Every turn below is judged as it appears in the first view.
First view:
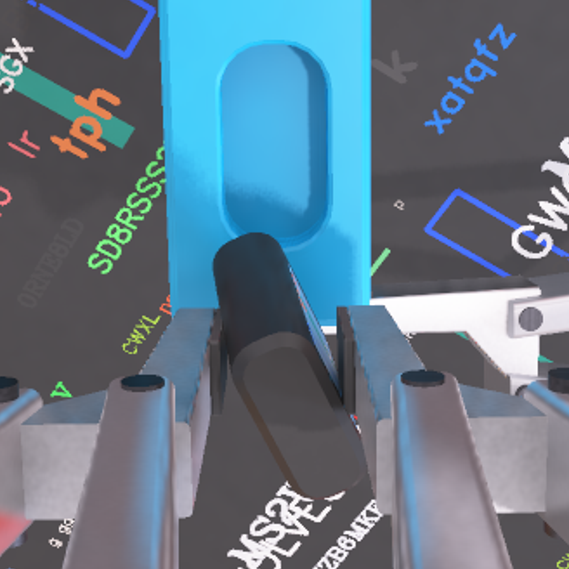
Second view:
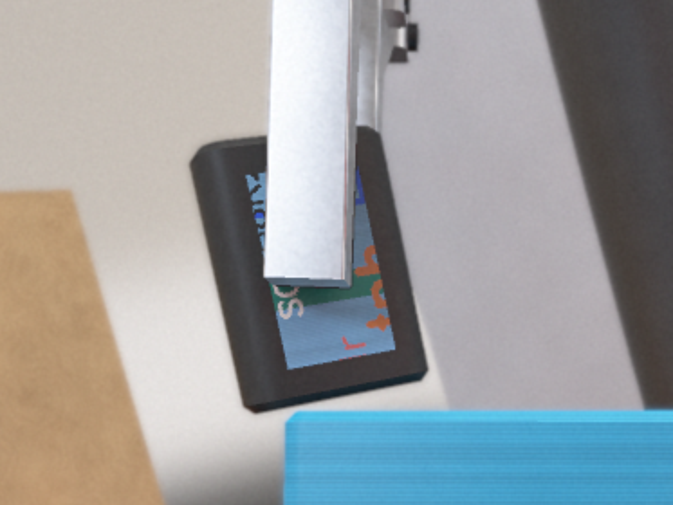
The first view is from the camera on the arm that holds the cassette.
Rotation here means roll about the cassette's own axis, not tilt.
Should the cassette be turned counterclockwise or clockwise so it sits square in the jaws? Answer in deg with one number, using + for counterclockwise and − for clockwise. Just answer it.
-23
